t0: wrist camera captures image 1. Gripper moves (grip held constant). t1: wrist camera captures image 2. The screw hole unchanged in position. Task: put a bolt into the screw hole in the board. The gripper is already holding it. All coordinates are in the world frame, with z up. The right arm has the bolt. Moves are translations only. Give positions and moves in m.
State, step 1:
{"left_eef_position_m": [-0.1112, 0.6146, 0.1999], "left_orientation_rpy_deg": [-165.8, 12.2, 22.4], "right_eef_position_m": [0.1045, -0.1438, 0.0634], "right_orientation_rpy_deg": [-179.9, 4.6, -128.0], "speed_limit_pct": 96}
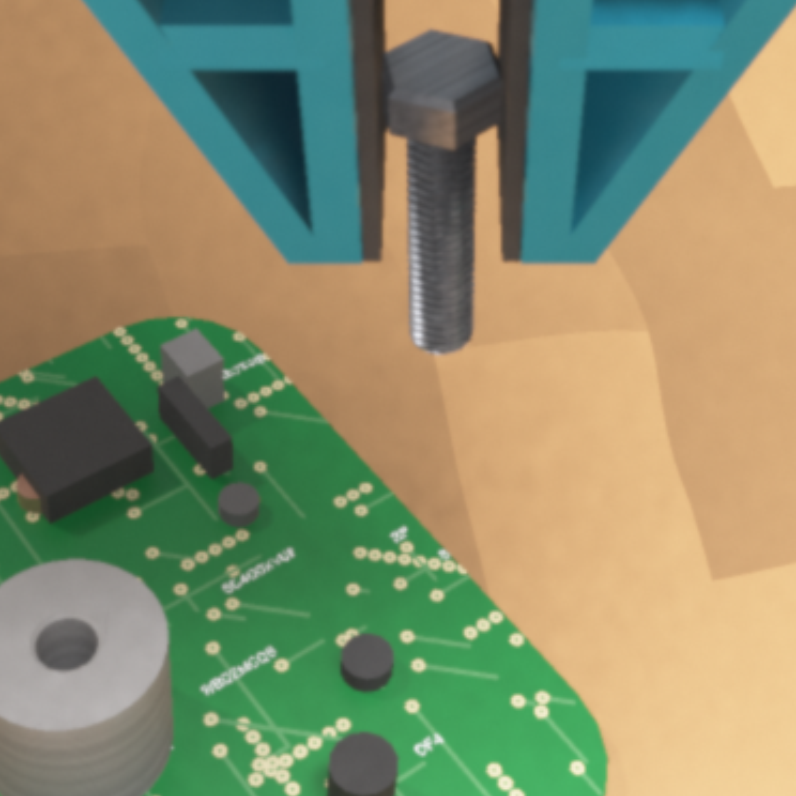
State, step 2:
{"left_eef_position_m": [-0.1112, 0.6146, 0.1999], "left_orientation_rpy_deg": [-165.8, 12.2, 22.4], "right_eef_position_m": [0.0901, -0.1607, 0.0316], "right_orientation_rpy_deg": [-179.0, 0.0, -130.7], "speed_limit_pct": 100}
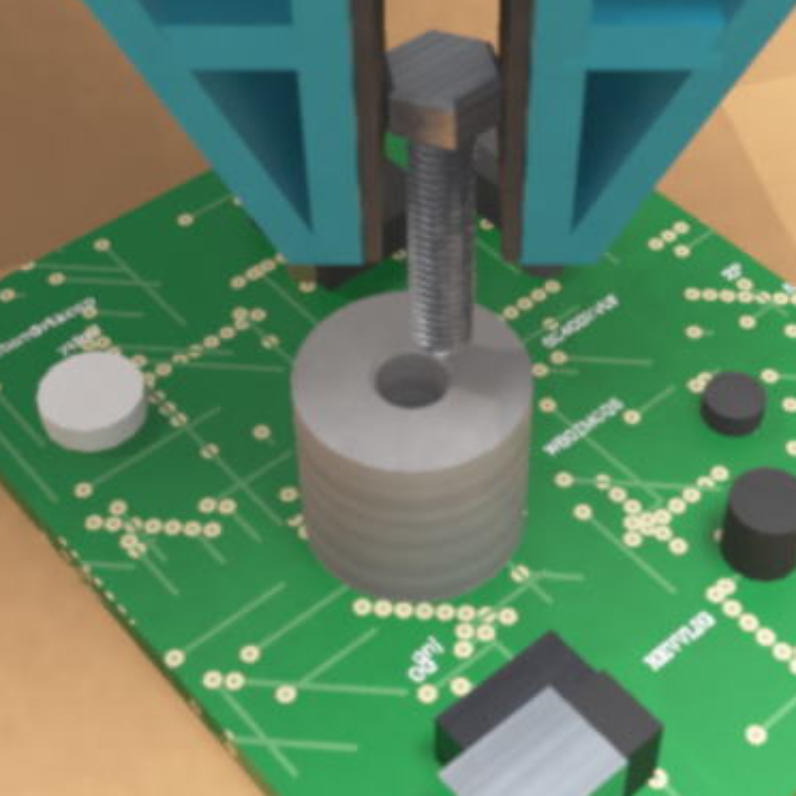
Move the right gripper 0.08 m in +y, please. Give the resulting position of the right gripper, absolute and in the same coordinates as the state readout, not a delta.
[0.0901, -0.0807, 0.0316]
